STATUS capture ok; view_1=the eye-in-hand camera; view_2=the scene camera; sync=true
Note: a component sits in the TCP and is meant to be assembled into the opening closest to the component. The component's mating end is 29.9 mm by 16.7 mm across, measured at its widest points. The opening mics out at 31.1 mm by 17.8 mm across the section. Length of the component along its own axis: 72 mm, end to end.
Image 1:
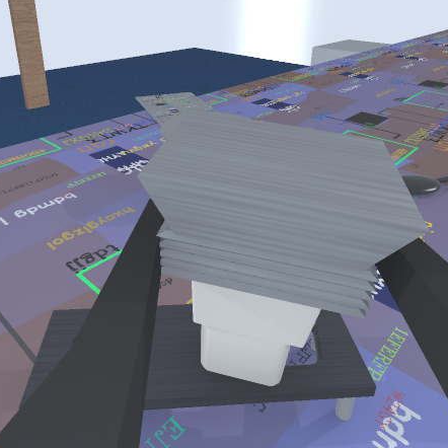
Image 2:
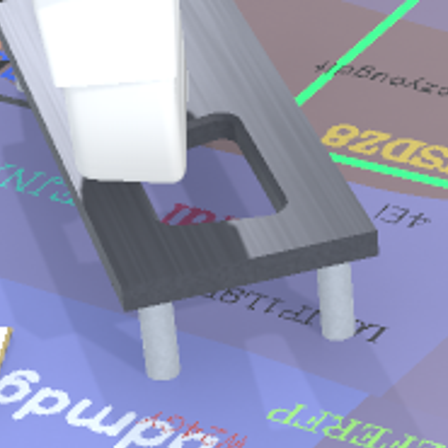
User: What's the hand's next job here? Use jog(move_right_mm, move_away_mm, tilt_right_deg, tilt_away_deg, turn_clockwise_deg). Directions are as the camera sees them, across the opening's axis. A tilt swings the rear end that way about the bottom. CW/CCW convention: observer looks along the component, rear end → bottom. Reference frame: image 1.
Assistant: jog(10.7, 10.2, -5, 0, -16)
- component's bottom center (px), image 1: (241, 357)
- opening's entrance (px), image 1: (275, 341)
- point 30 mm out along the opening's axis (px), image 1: (283, 270)
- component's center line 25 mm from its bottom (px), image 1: (253, 297)
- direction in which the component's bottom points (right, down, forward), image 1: [-0.10, 0.90, 0.41]
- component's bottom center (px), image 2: (133, 131)
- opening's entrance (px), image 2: (200, 171)
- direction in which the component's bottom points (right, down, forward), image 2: [0.08, 0.72, 0.69]
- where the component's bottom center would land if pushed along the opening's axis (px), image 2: (134, 141)
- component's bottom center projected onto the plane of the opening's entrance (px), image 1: (241, 361)
